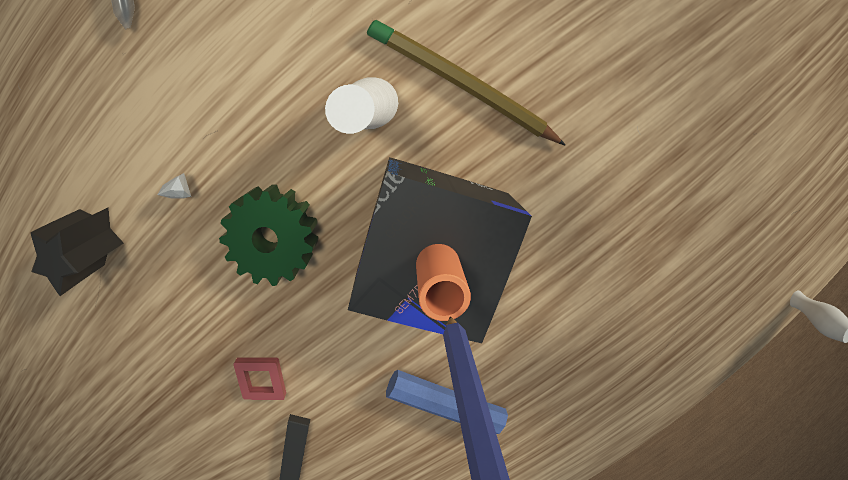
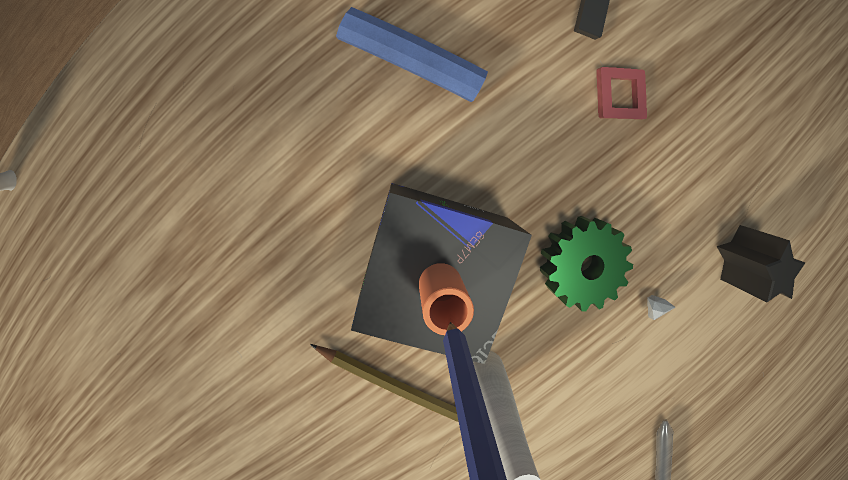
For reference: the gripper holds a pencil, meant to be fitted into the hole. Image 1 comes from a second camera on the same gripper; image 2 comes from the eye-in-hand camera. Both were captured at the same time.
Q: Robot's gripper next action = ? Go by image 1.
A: Tilt the pencil's rear end 3 degrees further from the camera, pivoting on its leading end. Then push it straight in.
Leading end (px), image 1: (450, 317)
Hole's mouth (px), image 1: (444, 298)
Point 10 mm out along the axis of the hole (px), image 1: (447, 310)
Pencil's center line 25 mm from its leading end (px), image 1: (458, 350)
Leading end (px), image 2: (450, 323)
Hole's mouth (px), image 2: (448, 312)
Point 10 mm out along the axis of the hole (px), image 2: (451, 321)
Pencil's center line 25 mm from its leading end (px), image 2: (458, 356)
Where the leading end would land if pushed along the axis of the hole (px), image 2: (446, 309)
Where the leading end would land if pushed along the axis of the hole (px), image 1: (446, 301)
